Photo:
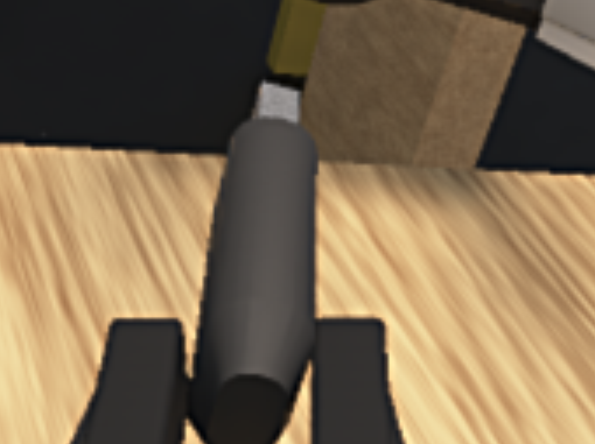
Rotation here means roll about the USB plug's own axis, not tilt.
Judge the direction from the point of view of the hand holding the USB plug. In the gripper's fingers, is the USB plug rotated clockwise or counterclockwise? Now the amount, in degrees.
Clockwise, 16°
